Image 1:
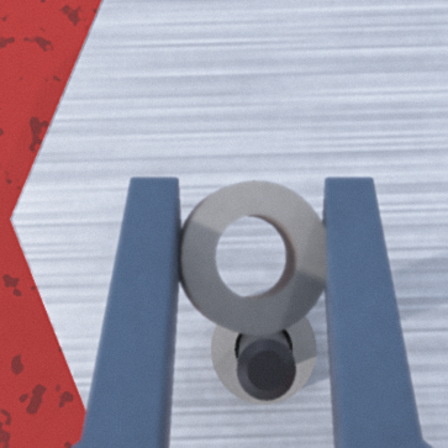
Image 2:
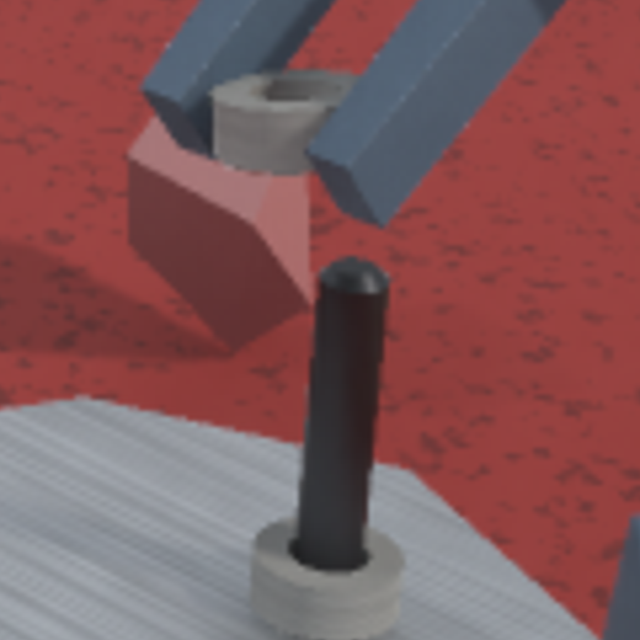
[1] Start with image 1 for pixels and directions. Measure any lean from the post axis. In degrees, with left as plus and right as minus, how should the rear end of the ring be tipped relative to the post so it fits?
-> +9°
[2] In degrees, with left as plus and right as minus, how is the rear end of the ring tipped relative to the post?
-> -9°
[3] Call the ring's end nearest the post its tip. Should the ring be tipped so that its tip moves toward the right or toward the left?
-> Its tip should move toward the right.
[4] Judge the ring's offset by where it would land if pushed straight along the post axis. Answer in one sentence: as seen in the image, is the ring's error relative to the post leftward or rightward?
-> Its error is leftward.
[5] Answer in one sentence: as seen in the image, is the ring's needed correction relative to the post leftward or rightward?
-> Its needed correction is rightward.
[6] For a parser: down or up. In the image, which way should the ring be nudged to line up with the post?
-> down
